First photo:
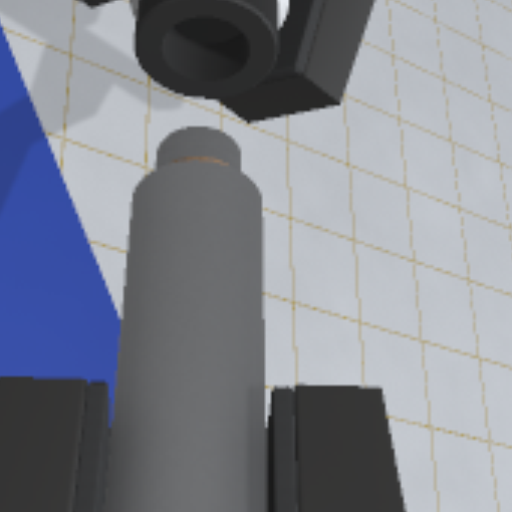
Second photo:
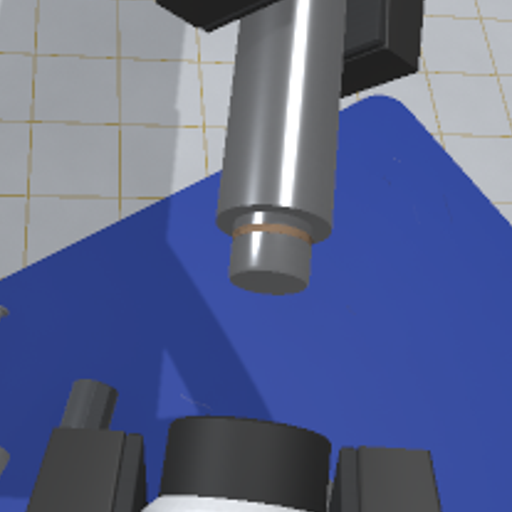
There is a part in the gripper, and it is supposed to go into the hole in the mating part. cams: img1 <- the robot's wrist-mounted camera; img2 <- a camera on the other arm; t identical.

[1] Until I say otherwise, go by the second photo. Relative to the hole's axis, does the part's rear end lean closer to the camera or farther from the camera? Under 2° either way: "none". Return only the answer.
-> none
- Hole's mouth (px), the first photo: (205, 49)
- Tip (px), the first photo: (199, 153)
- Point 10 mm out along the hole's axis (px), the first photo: (202, 103)
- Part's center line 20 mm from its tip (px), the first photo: (193, 293)
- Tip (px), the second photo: (268, 283)
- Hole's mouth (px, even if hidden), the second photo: (250, 432)
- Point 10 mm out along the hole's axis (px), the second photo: (260, 349)
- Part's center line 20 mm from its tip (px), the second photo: (281, 141)
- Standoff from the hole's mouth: 18.5 mm
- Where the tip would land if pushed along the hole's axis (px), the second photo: (251, 432)
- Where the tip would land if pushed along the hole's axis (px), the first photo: (205, 49)
